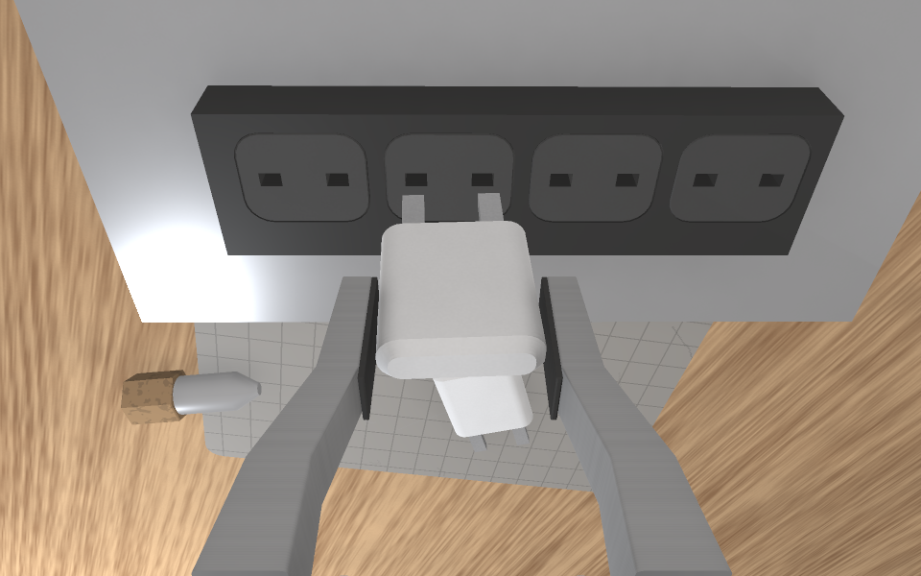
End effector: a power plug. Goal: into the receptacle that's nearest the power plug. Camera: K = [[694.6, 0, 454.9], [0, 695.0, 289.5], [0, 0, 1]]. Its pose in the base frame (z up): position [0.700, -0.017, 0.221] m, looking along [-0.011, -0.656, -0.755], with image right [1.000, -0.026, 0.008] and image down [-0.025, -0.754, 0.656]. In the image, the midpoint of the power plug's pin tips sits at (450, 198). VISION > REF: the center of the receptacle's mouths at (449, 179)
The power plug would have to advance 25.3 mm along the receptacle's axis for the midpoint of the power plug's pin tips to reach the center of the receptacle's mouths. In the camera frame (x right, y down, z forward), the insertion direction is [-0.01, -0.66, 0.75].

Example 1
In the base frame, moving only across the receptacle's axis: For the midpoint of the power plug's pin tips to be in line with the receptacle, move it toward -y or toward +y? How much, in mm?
-y, 9.4 mm
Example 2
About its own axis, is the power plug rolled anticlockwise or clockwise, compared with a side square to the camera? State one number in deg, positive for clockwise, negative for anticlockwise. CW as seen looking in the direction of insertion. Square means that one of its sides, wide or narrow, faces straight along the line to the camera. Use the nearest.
3
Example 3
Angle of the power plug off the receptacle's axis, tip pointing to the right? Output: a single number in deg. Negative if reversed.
-2
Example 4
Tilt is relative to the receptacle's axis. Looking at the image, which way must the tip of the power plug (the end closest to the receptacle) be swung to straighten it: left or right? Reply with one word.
right
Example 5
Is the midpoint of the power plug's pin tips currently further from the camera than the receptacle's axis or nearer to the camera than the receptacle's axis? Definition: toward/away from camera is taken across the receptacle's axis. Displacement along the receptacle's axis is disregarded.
nearer
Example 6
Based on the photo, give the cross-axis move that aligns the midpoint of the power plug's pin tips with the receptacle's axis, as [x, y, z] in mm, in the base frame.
[-0.7, -9.4, 0.0]
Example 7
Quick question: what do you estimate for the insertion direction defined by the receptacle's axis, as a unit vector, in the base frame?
[0.00, 0.00, -1.00]
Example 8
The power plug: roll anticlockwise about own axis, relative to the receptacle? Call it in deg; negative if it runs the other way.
0
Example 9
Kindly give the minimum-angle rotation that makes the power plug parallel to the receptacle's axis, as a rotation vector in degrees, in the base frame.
[-2, -2, 0]
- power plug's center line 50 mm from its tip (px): (459, 320)
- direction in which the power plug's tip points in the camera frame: [-0.04, -0.68, 0.73]
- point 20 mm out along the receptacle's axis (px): (449, 214)
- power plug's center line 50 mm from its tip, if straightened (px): (451, 315)
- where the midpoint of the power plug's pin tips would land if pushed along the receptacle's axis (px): (450, 154)
